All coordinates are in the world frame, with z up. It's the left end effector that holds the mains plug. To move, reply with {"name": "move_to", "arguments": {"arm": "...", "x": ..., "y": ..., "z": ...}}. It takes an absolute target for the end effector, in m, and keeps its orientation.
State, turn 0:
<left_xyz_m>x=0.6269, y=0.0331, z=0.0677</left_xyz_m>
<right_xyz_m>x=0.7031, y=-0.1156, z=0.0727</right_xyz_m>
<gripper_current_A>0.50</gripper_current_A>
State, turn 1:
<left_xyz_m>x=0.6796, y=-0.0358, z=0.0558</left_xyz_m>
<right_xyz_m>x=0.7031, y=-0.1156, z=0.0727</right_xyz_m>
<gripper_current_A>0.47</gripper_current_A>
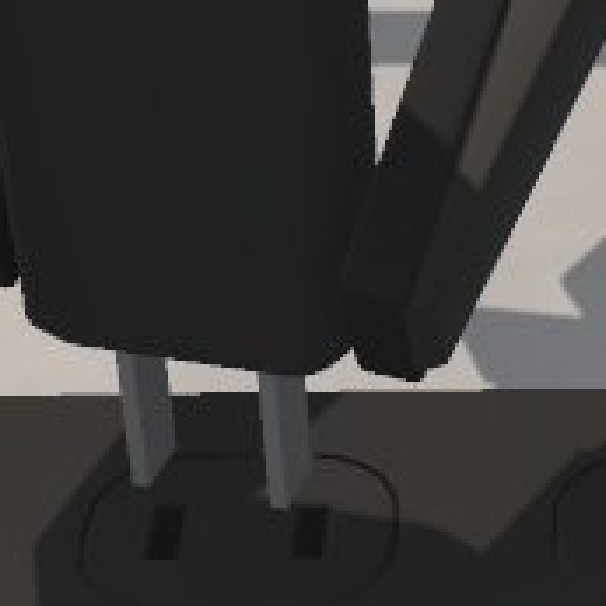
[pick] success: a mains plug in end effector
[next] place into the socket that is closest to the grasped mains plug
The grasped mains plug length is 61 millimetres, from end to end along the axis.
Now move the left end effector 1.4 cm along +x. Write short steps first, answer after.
Now at x=0.6796, y=-0.0358, z=0.0558
Move by x=0.0140, y=0.0000, z=0.0000
x: 0.6796 + 0.0140 = 0.6936
y: -0.0358 + 0.0000 = -0.0358
z: 0.0558 + 0.0000 = 0.0558
=> {"name": "move_to", "arguments": {"arm": "left", "x": 0.6936, "y": -0.0358, "z": 0.0558}}

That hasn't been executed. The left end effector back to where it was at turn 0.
{"name": "move_to", "arguments": {"arm": "left", "x": 0.6269, "y": 0.0331, "z": 0.0677}}
